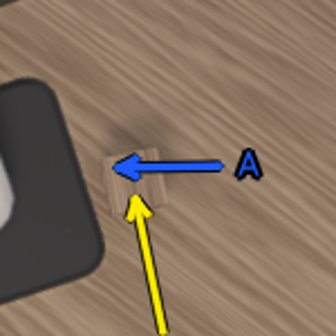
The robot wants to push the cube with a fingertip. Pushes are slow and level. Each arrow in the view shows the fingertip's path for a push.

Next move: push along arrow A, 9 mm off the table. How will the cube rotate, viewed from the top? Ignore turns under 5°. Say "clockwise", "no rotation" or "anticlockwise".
anticlockwise

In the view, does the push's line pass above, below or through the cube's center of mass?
Above it

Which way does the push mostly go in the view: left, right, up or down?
left
